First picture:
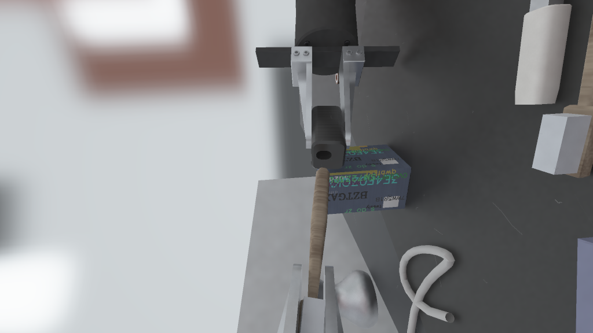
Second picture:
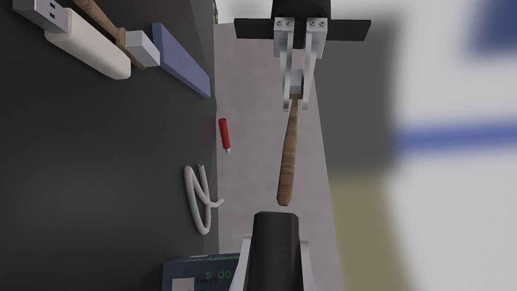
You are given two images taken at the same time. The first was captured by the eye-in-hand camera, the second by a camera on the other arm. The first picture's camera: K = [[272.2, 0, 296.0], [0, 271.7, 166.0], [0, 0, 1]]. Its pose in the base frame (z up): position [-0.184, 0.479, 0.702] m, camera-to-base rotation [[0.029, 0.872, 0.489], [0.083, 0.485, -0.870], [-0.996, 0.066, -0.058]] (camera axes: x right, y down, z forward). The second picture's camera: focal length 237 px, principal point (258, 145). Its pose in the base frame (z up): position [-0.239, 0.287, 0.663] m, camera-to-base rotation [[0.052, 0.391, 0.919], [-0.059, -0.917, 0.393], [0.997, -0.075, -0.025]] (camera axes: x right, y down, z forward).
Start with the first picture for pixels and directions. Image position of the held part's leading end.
(323, 169)

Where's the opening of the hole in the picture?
(323, 155)

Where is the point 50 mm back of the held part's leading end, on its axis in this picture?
(318, 225)

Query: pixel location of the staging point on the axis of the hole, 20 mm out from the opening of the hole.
(324, 174)

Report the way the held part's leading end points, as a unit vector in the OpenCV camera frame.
[0.13, -0.64, 0.76]

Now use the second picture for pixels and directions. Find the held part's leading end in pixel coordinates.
(283, 205)

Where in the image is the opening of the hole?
(282, 219)

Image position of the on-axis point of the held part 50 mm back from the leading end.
(290, 140)

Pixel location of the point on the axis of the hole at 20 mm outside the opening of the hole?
(282, 188)

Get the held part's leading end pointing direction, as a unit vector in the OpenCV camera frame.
[-0.17, 0.83, -0.54]

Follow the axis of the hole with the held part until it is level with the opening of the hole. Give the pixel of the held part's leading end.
(282, 222)

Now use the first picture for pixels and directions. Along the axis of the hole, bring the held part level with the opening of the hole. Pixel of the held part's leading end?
(322, 159)

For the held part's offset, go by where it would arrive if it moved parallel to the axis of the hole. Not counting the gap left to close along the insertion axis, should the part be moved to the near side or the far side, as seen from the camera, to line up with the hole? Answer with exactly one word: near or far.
near

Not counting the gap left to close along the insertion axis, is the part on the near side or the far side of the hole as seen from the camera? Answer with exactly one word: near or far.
far

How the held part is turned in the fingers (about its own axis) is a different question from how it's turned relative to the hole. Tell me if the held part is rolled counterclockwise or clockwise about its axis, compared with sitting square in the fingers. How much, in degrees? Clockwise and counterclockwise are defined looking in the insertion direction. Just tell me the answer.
clockwise, 6 degrees

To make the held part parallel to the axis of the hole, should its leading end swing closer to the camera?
yes

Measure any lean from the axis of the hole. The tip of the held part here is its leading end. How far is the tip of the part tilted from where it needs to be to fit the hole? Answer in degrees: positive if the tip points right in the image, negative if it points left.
+5°

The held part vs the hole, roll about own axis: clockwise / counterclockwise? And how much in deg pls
clockwise, 6 degrees
